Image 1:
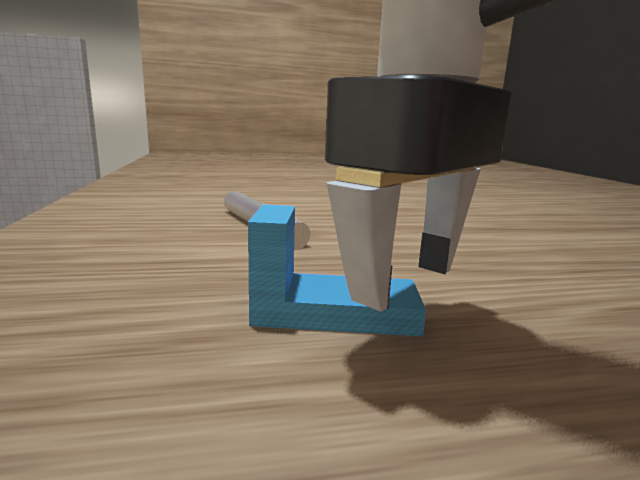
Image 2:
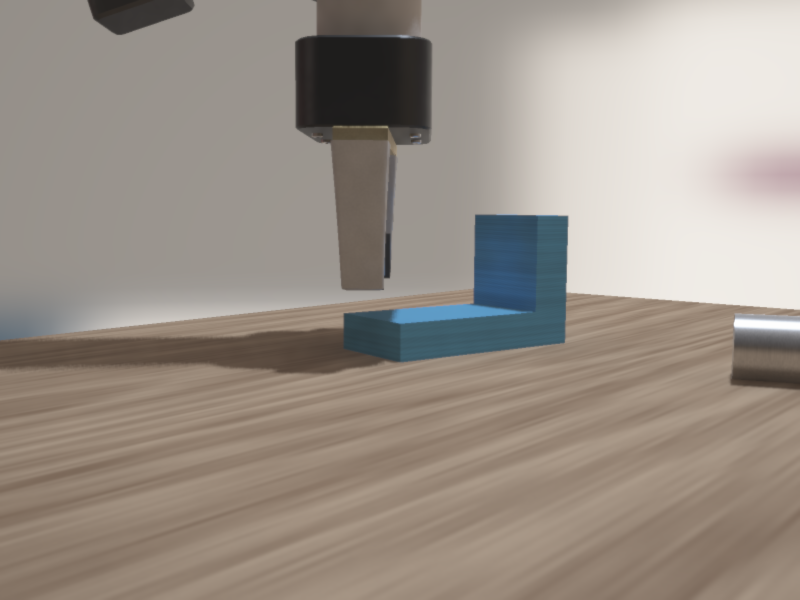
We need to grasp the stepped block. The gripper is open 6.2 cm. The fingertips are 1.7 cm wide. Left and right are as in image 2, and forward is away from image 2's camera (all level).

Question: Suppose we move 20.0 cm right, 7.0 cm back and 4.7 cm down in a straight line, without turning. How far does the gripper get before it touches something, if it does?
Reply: About 4.6 cm
